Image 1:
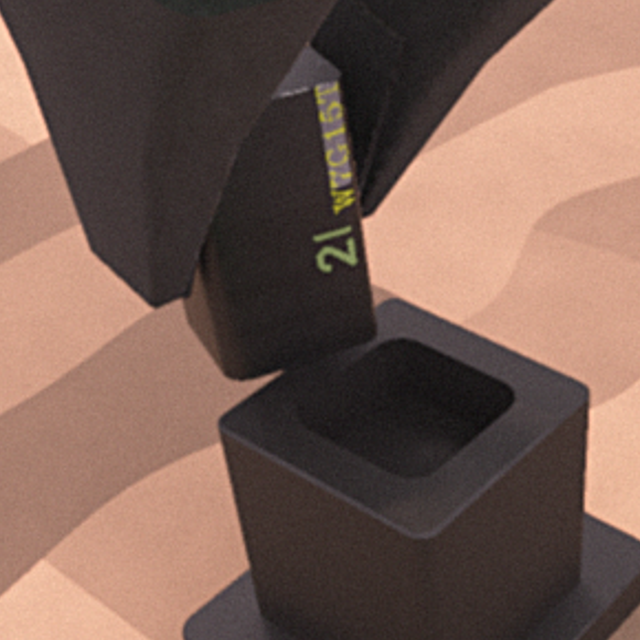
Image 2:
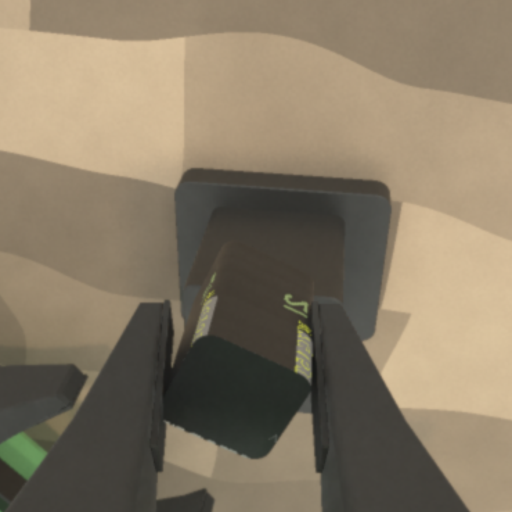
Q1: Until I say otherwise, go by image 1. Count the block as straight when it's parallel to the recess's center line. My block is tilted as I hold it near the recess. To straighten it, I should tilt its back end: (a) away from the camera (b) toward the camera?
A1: b

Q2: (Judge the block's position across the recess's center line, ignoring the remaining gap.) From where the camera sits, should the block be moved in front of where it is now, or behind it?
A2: in front

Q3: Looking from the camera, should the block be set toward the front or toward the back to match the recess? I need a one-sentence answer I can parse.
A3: It should be set toward the front.

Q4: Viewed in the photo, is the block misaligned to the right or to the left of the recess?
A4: Left

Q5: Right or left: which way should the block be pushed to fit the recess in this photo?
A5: It should be pushed to the right.

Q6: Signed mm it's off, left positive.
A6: 13.1 mm

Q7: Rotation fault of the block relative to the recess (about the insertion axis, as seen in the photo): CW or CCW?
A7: CW

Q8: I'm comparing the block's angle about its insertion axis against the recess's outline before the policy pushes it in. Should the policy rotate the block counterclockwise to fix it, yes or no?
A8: Yes.

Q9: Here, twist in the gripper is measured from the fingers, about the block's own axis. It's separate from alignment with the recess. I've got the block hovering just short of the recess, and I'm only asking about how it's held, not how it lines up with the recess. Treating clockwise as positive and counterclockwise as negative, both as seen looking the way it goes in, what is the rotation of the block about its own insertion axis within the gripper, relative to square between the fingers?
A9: 24°

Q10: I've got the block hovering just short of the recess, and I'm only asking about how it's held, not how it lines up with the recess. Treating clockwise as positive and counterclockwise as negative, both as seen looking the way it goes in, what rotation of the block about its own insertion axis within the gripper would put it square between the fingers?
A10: -24°

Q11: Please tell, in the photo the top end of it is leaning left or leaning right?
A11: left

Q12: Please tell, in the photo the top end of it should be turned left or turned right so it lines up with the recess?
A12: right
